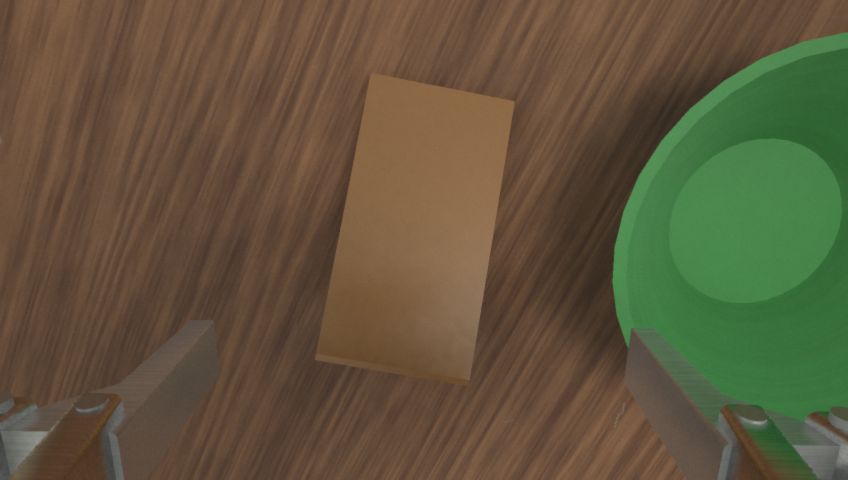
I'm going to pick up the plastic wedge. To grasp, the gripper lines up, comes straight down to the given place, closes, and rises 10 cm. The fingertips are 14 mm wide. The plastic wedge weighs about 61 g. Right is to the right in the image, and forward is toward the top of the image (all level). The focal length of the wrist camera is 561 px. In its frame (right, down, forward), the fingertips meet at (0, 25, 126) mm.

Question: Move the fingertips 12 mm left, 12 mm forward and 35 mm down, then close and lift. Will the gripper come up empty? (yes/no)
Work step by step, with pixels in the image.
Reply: Open fingertips: (214, 251) and (546, 257)
Their height above the table: 28 mm
Way in: clear.
Between the pads: nothing. They close 1 mm short of it.
Answer: yes

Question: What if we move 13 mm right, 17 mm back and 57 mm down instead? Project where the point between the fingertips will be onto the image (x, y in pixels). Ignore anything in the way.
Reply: (464, 317)

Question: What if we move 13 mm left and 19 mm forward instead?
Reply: (360, 270)

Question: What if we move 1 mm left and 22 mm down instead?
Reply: (418, 311)

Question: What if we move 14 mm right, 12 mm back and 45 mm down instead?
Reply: (468, 318)
